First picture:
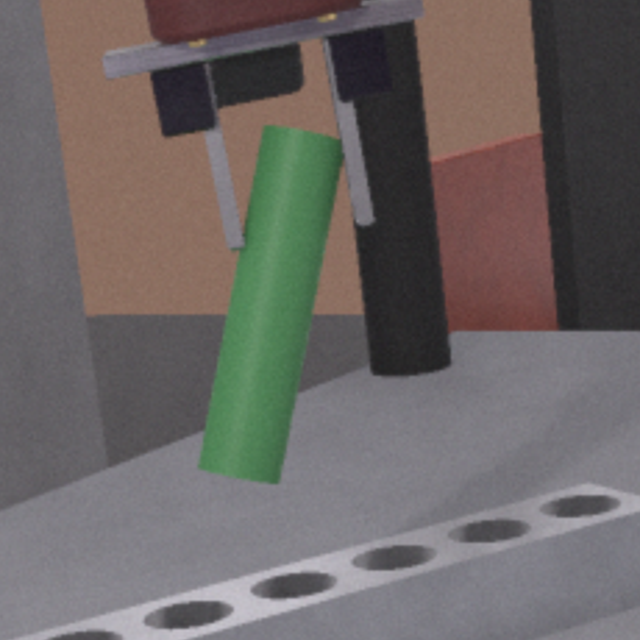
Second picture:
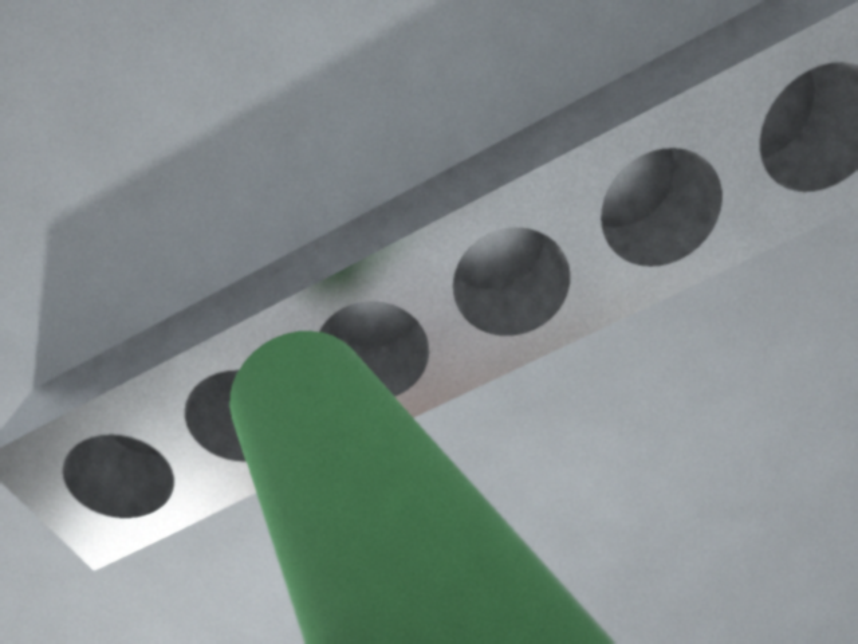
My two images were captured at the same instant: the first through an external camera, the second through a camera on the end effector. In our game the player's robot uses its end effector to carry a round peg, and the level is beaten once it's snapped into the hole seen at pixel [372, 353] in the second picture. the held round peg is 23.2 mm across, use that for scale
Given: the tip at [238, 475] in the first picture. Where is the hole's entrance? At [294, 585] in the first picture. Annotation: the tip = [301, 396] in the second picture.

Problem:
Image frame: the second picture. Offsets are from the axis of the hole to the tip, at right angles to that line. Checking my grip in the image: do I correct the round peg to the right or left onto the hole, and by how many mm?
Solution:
Right, 13 mm
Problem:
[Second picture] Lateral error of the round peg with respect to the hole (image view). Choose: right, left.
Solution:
Left
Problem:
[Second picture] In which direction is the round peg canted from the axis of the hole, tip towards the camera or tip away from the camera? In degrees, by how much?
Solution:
away, 11.5°
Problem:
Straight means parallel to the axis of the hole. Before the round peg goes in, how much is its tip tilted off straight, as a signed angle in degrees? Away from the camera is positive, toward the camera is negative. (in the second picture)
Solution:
+11.5°
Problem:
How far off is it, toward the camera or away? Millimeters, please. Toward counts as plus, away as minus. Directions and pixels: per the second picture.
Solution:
+8 mm
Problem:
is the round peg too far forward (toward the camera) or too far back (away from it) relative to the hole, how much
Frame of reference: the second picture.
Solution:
too far forward, 8 mm
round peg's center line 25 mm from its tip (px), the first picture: [255, 387]
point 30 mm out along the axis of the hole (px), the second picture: [372, 437]
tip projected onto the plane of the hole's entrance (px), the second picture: [314, 314]
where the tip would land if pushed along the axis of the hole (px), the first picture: [252, 581]
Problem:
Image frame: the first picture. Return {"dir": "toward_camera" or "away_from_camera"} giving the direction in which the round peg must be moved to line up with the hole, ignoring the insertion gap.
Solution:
{"dir": "toward_camera"}
